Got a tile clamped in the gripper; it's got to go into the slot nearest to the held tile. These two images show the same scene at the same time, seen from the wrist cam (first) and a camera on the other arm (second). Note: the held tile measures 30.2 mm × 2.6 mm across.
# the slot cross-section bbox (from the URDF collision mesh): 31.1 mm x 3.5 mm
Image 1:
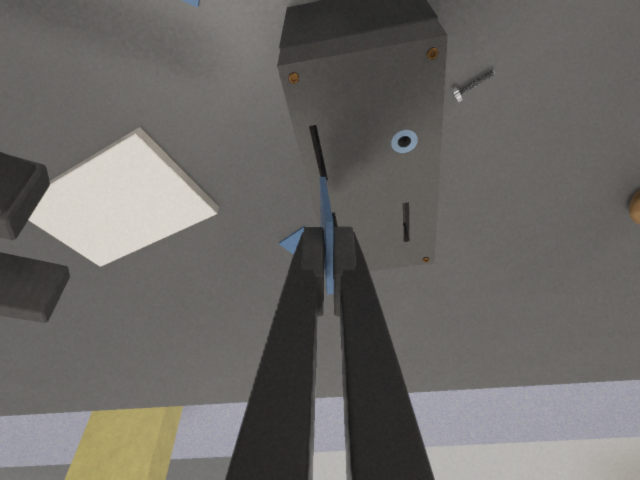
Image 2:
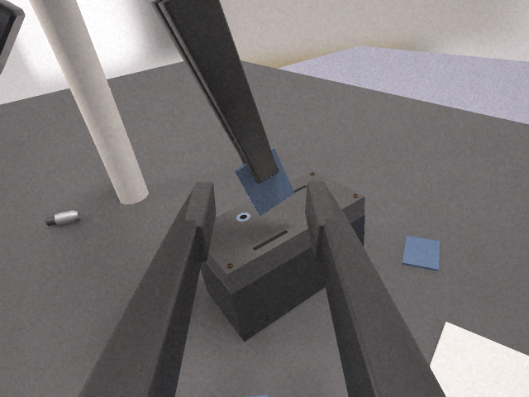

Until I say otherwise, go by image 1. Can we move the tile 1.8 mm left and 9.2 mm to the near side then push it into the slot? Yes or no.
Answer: No. Swing the tile's tail end 3° left and 16° to the far side, pivoting on its leading end. Turn it 9° counterclockwise, as seen from its tail end. Then make that move, and guide it straight in.
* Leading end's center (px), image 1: (323, 209)
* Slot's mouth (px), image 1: (319, 154)
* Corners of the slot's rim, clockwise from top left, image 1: (308, 125), (316, 124), (328, 180), (321, 181)
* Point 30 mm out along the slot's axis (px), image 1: (318, 195)
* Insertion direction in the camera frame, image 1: [-0.02, -0.73, 0.68]
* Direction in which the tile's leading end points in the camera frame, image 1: [-0.07, -0.52, 0.85]
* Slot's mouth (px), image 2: (270, 240)
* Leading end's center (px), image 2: (276, 204)
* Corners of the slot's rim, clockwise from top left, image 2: (252, 248), (285, 229), (288, 232), (254, 250)
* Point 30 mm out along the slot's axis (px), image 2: (265, 207)
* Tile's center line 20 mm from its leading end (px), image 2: (266, 182)
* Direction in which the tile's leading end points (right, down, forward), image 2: [0.39, 0.74, 0.55]
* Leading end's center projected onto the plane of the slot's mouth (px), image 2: (280, 234)
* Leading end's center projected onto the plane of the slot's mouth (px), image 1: (322, 170)
